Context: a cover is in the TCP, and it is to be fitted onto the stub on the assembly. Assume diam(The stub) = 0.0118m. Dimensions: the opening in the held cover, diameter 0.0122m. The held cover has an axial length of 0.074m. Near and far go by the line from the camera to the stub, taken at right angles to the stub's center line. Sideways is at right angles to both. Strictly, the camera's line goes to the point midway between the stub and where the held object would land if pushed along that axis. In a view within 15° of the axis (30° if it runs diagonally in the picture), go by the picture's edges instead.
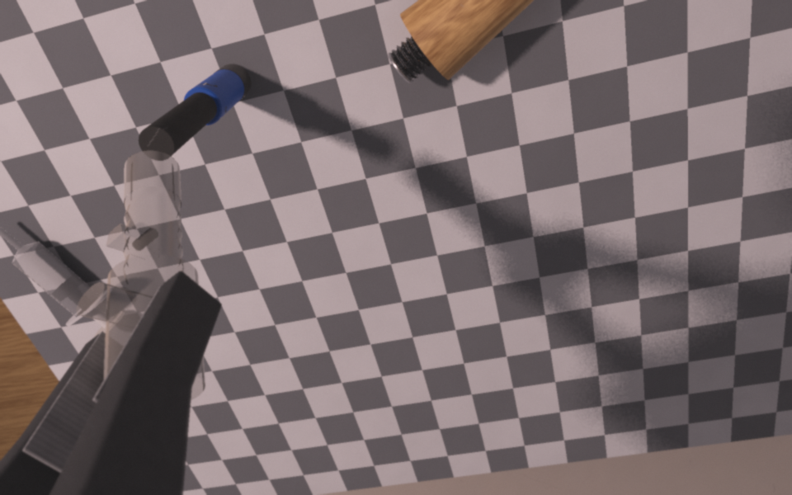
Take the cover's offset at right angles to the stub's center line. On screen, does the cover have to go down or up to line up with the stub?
Up

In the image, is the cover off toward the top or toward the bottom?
Bottom

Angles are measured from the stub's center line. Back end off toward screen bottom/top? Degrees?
Toward screen bottom, 31°

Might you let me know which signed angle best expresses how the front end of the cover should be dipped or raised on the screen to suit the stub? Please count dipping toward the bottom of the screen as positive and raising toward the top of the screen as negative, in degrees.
+31°

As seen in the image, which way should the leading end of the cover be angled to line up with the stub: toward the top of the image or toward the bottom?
bottom

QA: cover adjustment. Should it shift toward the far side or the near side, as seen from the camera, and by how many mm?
Far side, 1.2 mm
